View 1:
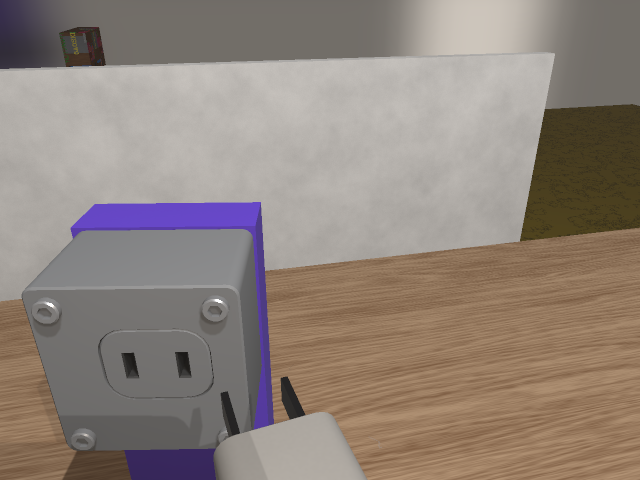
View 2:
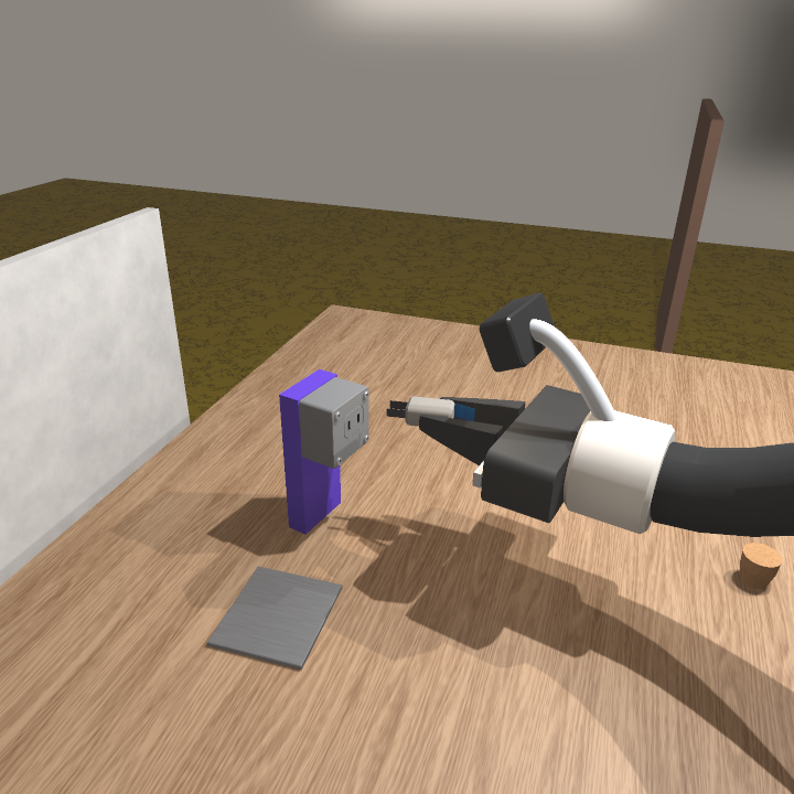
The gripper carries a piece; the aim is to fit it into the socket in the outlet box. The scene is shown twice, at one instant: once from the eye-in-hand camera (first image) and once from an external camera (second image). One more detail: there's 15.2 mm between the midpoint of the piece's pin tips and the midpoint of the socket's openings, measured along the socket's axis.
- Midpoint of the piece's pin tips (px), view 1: [255, 394]
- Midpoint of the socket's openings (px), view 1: [156, 365]
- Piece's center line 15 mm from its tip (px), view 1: [274, 448]
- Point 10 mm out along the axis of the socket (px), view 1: [144, 395]
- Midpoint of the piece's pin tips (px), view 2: [388, 408]
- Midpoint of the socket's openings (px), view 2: [353, 421]
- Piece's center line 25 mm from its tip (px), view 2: [420, 411]
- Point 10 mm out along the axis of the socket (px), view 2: [364, 425]
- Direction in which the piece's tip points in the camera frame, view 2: [-0.98, -0.10, 0.17]
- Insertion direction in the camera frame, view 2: [-0.86, -0.26, 0.44]
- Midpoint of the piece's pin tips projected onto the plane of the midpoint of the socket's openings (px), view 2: [371, 403]
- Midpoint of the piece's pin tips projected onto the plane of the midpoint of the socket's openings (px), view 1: [261, 349]

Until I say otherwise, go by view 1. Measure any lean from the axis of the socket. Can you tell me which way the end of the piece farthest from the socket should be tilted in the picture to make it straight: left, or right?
Left

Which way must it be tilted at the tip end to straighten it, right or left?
right

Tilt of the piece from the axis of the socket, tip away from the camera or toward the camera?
Away

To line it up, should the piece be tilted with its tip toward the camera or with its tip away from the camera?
Tilt it 7° with its tip toward the camera.

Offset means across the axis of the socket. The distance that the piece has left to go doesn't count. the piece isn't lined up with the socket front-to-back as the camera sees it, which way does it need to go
back, away from the camera

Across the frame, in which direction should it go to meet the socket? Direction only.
left

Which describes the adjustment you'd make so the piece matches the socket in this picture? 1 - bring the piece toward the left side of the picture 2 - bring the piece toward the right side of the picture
1
